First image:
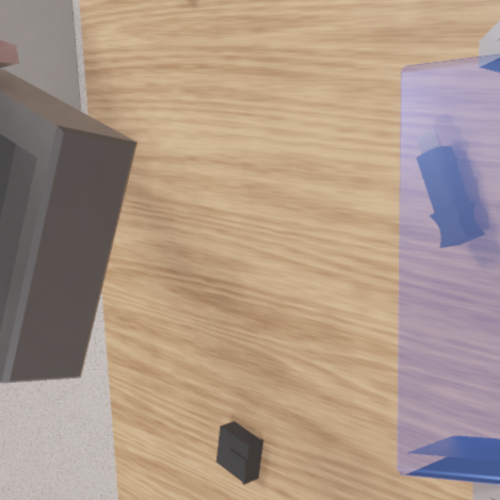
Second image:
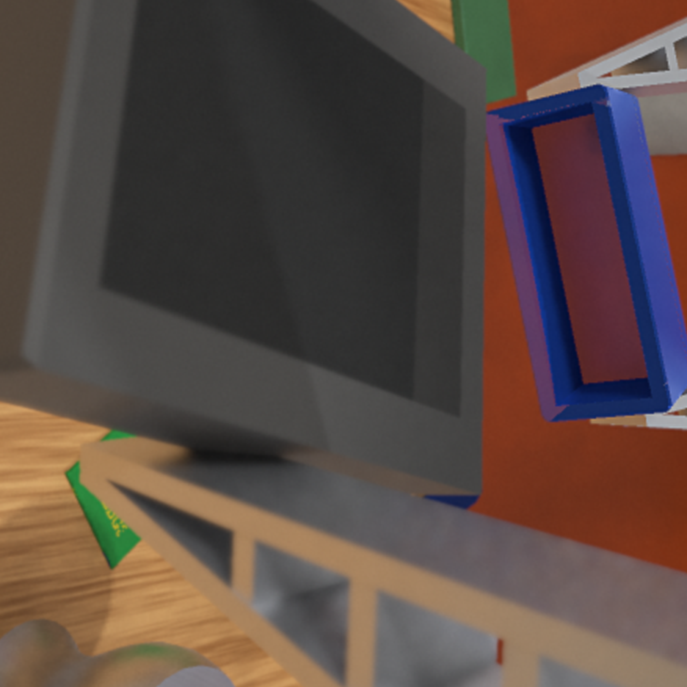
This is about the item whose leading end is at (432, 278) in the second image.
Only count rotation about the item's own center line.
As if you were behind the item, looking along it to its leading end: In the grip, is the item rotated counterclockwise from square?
yes

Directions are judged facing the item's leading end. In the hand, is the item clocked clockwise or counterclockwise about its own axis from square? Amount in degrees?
clockwise, 12°

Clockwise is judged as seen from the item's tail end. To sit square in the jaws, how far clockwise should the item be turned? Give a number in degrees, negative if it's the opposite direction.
12

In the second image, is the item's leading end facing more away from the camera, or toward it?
away
